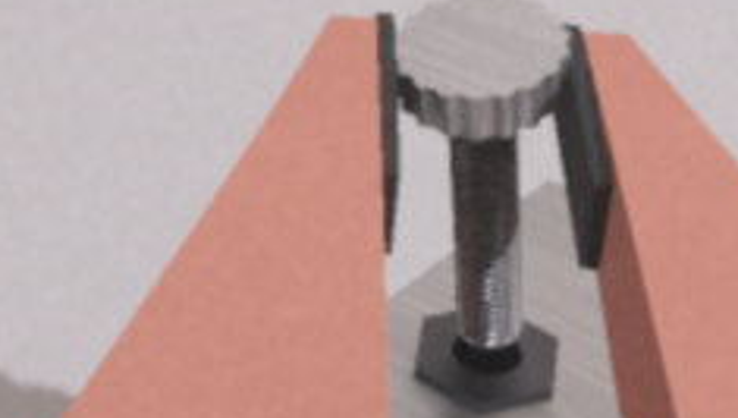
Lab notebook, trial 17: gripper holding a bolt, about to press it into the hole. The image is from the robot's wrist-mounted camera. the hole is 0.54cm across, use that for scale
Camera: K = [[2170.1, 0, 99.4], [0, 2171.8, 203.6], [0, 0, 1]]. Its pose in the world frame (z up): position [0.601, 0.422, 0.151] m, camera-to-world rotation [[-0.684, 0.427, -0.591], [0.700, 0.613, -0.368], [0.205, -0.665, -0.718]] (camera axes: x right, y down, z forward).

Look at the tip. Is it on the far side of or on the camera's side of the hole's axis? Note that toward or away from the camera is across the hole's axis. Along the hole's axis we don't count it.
far side
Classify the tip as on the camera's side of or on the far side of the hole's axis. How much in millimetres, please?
0.8 mm to the far side
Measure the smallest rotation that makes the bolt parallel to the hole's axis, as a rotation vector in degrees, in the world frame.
[-3, -9, -3]
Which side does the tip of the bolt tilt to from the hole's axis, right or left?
right
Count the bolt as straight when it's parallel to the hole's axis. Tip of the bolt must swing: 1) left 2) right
1
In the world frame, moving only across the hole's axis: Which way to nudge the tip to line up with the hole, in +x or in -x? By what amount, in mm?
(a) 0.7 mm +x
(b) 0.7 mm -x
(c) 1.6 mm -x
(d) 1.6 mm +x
a
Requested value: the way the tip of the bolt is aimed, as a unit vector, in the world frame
[-0.16, 0.32, -0.93]
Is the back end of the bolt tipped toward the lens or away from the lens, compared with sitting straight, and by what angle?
Toward the lens, 7°
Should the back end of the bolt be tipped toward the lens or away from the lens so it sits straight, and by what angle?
Away from the lens, 7°
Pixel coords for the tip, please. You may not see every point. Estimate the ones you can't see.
(489, 326)
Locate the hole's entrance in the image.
(487, 351)
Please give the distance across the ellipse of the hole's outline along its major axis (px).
71
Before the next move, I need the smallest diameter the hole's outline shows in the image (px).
45
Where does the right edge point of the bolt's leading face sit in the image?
(522, 328)
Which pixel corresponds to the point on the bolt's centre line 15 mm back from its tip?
(484, 177)
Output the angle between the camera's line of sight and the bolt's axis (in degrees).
45
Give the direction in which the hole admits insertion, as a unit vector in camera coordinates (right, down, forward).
[-0.01, 0.80, 0.59]
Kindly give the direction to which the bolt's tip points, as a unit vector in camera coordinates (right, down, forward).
[0.14, 0.75, 0.65]
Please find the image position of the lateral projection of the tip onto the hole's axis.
(490, 333)
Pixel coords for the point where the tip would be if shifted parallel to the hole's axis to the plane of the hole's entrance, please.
(487, 344)
